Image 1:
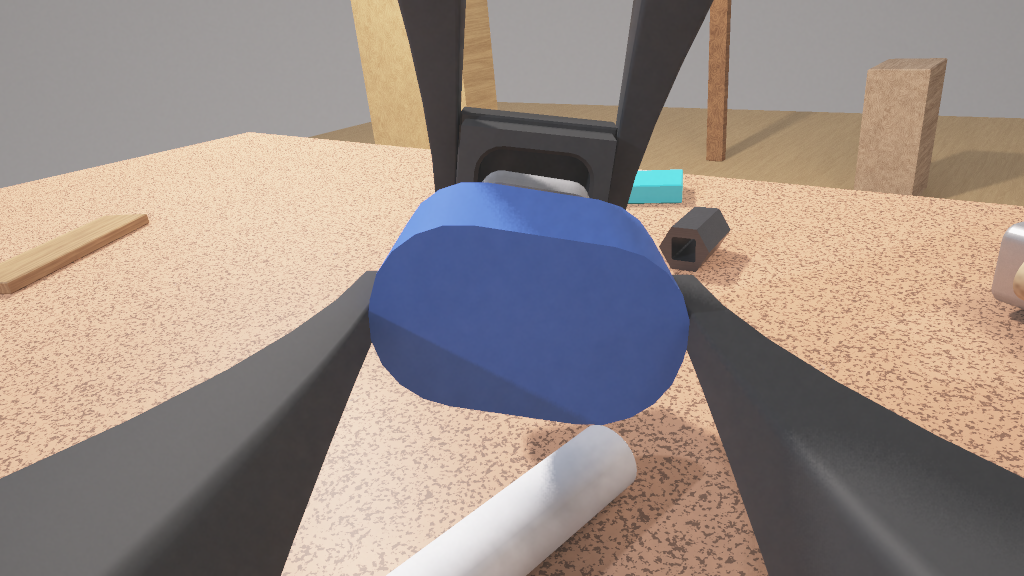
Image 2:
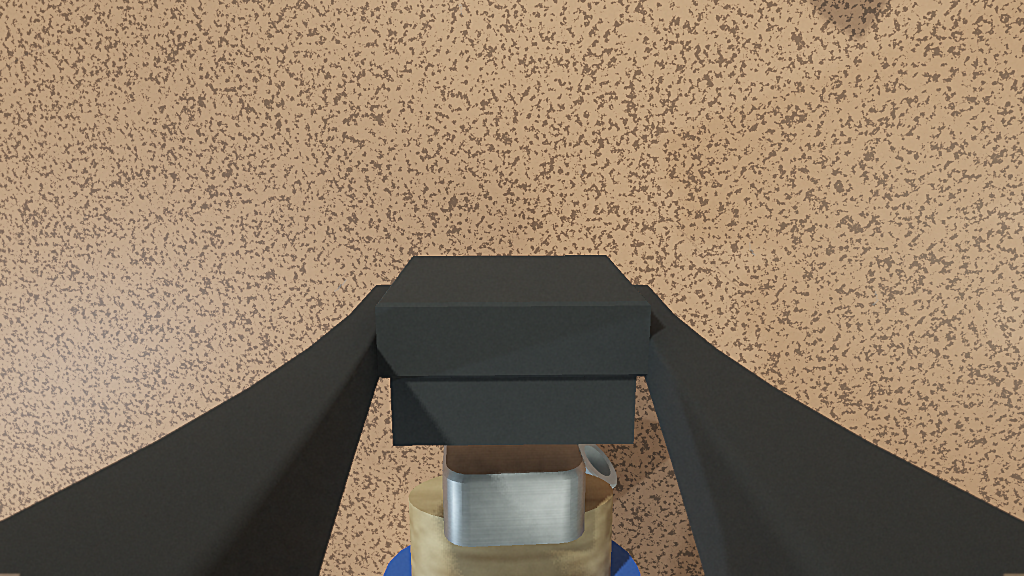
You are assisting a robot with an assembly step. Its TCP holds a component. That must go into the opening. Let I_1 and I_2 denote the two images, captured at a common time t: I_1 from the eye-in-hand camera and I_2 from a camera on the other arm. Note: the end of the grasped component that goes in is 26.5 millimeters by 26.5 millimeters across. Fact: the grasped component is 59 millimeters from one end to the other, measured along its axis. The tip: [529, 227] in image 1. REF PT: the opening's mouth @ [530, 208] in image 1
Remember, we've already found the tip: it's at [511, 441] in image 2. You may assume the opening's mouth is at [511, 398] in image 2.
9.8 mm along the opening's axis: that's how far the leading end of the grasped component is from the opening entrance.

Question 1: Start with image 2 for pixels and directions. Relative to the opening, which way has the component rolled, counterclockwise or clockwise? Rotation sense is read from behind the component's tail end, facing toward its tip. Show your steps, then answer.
Across its tip, its midline runs from [446, 443] to [575, 439]
Matched to the opening, that would run from [447, 442] to [575, 441]
So it's rolled about 3° clockwise
Answer: clockwise
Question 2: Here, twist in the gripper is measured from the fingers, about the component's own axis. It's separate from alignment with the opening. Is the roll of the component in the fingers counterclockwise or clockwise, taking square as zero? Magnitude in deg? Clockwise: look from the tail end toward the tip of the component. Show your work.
Across its tip, its midline runs from [446, 443] to [575, 439]
Square in the fingers, that would run from [447, 439] to [576, 443]
So it's rolled about 8° clockwise
Answer: clockwise, 8 deg
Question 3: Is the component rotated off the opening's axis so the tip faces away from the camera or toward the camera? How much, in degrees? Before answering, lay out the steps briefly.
Tip at [511, 441]
20 mm back along its center line: [511, 533]
If it were straight, that would be at [511, 533]
The difference has a component of 0.0 px toward the camera
At about 2.84 px/mm, that's 0.0 / 2.84 = 0.0 mm
Its tail end leans asin(0.0 / 20) = 0° that way
Answer: 0 deg
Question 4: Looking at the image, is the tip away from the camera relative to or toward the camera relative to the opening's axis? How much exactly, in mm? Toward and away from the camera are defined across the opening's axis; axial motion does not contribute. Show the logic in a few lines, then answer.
Image 2: tip at [511, 441], opening at [511, 398]
Image 1: tip at [529, 227], opening at [530, 208]
Let g be the gap along the axis, d the offset away from image 2's camera, and s the offset to the right in image 2
s ≈ -0.1 mm
In image 2 it looks 8.3 mm out along the axis: 0.93 g - 0.38 d = 8.3
In image 1 it looks 4.6 mm out along the axis: 0.26 g + 0.96 d + 0.08 s = 4.6
Solving: g = 9.8 mm, d = 2.1 mm
Answer: away, 2.1 mm
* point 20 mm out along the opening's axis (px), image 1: [530, 231]
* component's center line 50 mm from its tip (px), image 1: [528, 308]
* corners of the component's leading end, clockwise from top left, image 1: [485, 169], [589, 185], [570, 281], [472, 266]
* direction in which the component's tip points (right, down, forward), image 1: [0.03, -0.37, 0.93]
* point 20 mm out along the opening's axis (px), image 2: [511, 494]
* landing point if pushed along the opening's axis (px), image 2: [511, 394]
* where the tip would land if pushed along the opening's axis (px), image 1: [529, 216]
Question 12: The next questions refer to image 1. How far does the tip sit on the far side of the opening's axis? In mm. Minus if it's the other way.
2.1
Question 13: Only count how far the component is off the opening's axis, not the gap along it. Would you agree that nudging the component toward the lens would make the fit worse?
No
